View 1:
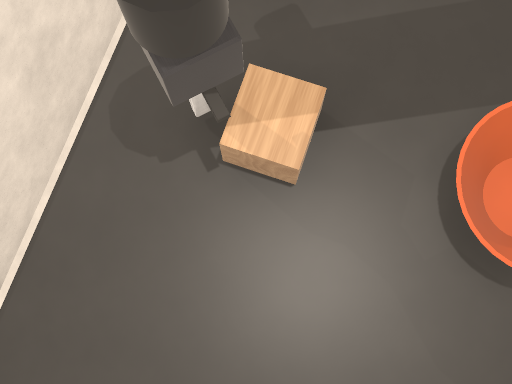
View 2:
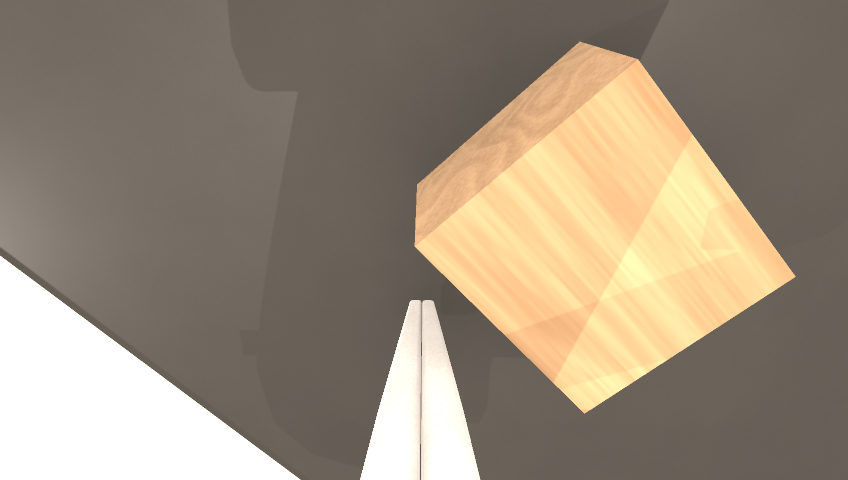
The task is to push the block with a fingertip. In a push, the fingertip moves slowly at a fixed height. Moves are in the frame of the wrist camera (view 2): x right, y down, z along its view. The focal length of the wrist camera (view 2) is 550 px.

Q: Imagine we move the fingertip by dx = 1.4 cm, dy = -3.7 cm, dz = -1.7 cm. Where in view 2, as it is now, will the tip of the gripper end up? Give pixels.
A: (469, 200)

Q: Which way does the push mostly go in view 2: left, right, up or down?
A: up

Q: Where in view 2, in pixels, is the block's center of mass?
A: (582, 224)

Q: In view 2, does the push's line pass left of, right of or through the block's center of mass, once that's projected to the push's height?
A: Left of it

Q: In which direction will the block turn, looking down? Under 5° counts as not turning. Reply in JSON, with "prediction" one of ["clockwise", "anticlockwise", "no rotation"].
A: {"prediction": "clockwise"}
